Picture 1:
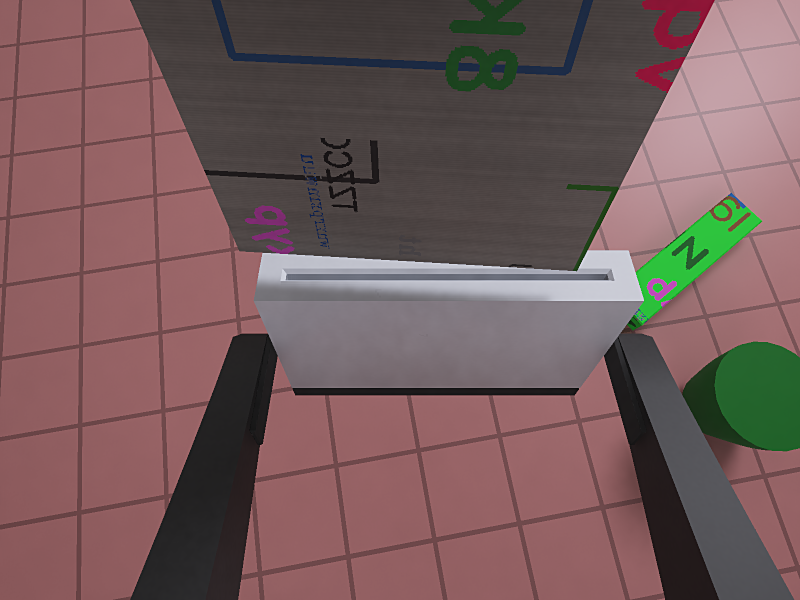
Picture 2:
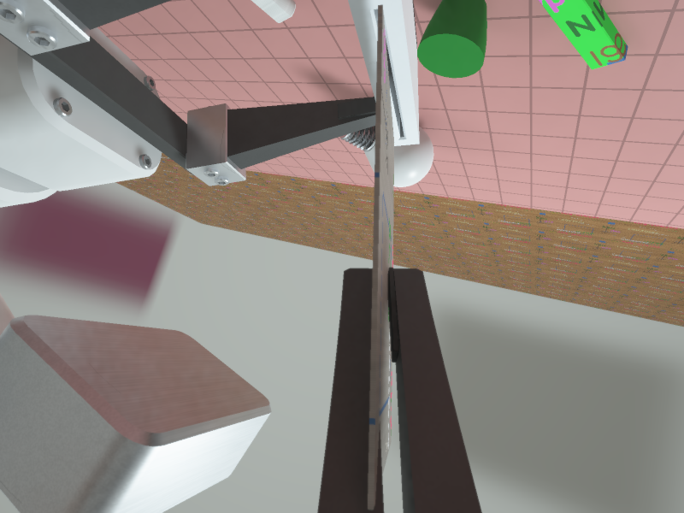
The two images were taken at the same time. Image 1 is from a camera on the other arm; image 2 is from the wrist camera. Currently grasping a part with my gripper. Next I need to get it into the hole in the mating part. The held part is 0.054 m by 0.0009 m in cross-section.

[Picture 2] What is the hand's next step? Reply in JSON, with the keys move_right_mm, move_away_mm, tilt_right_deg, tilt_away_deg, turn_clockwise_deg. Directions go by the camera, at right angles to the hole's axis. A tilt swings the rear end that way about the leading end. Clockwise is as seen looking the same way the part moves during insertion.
{"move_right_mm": 1.1, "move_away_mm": 6.9, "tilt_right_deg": 1, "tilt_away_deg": 0, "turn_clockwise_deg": -4}

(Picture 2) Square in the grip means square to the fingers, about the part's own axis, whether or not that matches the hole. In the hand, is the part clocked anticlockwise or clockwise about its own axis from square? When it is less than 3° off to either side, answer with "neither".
anticlockwise

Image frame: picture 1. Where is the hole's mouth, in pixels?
[447, 274]

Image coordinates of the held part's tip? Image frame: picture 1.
[406, 259]

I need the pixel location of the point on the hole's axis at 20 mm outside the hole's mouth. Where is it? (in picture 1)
[458, 188]

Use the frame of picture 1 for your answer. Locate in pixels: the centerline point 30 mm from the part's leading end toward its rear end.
[409, 97]

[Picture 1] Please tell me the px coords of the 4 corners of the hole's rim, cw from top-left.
[291, 271], [602, 271], [604, 278], [290, 278]

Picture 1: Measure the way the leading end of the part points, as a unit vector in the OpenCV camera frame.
[0.00, 0.53, 0.85]

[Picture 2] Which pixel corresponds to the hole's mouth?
[392, 89]

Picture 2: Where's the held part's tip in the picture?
[388, 89]

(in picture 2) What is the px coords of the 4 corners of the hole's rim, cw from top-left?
[374, 15], [380, 14], [404, 137], [399, 137]

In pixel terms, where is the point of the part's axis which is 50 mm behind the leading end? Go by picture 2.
[385, 290]

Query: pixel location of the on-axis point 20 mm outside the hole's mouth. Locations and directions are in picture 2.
[393, 159]

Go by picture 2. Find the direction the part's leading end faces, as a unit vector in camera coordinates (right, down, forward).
[0.04, -0.97, 0.22]

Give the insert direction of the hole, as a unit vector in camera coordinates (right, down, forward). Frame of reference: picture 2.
[0.02, -0.97, 0.23]

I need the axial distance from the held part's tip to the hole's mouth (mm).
5 mm

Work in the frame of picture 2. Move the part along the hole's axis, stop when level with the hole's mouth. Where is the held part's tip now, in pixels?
[388, 73]

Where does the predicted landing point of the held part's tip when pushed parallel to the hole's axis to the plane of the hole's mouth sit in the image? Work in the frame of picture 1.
[405, 276]

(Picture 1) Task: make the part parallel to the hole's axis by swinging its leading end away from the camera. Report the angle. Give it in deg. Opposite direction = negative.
-1

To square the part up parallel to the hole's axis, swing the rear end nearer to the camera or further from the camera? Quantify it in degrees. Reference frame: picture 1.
further, 1°
